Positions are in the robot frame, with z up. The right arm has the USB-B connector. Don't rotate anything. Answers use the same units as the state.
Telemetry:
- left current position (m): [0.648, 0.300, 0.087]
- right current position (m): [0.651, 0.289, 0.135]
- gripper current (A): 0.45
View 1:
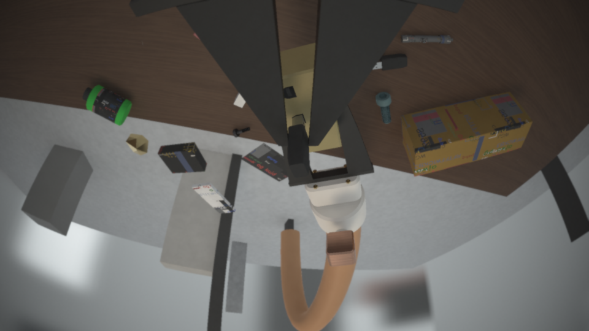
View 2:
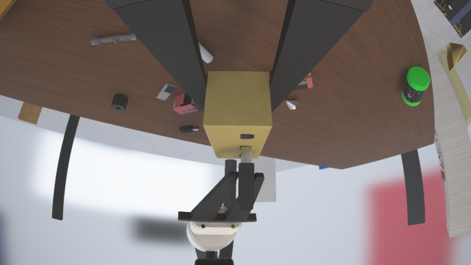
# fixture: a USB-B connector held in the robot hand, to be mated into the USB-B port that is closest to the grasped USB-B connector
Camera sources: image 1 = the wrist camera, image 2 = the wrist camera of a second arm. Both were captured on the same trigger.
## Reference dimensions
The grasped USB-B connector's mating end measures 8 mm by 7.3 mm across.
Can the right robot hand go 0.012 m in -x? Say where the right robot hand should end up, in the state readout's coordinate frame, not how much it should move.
[0.639, 0.289, 0.135]
